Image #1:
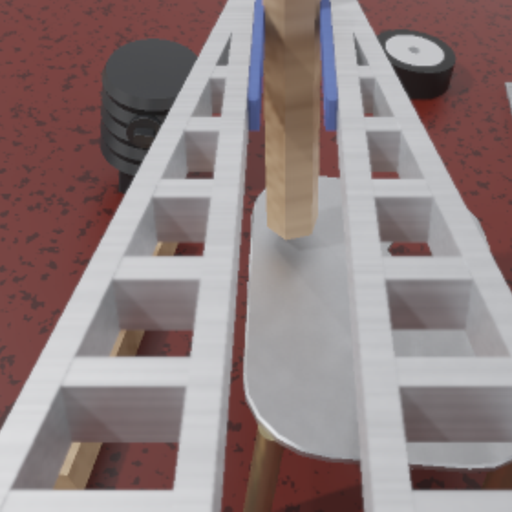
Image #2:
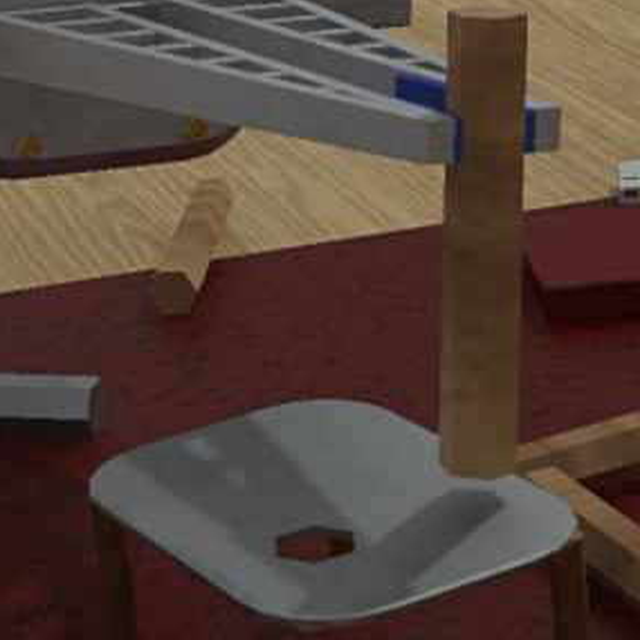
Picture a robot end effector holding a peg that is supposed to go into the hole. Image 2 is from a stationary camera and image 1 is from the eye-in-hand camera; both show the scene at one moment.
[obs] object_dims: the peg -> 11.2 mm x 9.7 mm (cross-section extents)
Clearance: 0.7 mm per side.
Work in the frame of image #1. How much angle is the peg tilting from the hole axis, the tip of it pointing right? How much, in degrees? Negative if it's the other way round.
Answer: 7
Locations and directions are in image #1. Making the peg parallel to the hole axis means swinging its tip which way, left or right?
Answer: left
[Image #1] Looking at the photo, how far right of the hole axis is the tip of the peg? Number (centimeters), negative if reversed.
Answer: -2.70
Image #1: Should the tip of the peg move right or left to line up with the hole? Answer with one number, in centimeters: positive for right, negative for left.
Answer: 2.70
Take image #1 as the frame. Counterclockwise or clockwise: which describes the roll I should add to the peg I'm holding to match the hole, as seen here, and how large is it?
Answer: Clockwise, 15°.
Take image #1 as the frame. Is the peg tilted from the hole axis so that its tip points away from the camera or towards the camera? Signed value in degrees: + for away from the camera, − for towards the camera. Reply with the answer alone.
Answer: 3
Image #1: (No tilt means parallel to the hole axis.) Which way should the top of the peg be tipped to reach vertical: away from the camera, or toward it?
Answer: away
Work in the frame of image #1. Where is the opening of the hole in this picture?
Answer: [416, 252]
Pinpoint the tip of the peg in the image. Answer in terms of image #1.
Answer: [292, 221]
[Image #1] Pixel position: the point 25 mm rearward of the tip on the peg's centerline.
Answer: [292, 125]
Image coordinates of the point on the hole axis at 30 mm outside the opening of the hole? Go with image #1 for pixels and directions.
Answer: [446, 140]
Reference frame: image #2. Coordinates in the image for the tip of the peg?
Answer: [477, 468]
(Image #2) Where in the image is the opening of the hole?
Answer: [314, 544]
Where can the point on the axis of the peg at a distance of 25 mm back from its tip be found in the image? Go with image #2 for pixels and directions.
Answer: [481, 301]
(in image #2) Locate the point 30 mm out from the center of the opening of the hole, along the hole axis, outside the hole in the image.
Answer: [294, 346]
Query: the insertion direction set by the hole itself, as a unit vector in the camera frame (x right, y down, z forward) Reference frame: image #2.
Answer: [0.13, 0.96, 0.25]
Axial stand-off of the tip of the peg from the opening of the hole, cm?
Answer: 0.41 cm
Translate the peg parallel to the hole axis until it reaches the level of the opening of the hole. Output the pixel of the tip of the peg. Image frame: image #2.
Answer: [479, 494]
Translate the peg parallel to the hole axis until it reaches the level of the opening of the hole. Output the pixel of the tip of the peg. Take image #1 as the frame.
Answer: [289, 236]
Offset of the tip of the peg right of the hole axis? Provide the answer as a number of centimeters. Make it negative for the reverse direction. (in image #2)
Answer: 2.40
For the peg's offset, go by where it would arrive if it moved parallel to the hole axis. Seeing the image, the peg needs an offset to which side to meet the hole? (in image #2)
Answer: The left
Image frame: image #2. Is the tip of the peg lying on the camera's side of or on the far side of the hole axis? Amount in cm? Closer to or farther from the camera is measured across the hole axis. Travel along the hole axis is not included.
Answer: 1.32 cm to the far side
